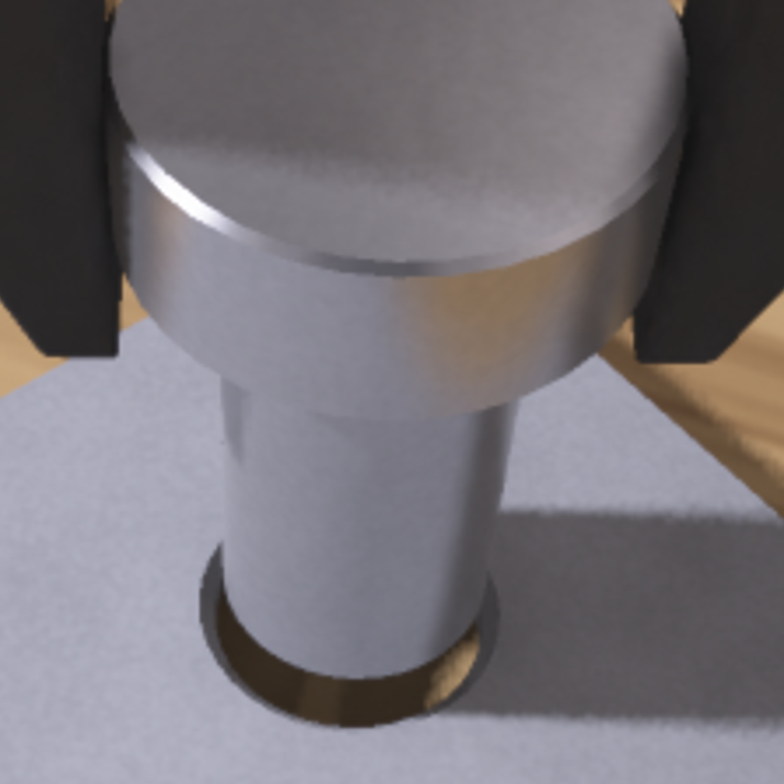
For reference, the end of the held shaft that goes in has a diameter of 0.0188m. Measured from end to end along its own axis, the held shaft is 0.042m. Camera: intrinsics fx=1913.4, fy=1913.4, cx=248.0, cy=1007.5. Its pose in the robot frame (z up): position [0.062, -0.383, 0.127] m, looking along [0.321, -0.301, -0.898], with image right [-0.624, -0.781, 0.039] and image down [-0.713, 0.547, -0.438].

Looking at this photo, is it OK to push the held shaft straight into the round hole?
Yes. It's lined up and straight, so slide it straight in.
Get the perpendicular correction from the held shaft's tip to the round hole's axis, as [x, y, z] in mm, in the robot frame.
[-0.1, 0.1, 0.0]
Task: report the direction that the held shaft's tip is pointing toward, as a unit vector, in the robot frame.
[-0.02, -0.03, -1.00]
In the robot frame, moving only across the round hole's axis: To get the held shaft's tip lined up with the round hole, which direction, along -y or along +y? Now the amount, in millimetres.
+y, 0.1 mm
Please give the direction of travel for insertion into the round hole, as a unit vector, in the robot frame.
[0.00, 0.00, -1.00]
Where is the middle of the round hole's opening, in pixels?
(349,606)
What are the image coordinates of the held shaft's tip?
(354,569)
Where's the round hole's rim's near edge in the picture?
(334,716)
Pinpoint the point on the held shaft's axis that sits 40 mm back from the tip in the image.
(395,81)
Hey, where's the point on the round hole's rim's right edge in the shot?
(483,624)
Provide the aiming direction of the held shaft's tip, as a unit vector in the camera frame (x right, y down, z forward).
[0.00, 0.43, 0.90]
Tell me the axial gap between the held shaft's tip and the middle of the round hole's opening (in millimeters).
4.1 mm
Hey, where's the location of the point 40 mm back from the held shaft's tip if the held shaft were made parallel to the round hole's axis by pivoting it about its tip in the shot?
(422,77)
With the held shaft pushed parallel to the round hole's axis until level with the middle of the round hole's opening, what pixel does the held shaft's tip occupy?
(349,605)
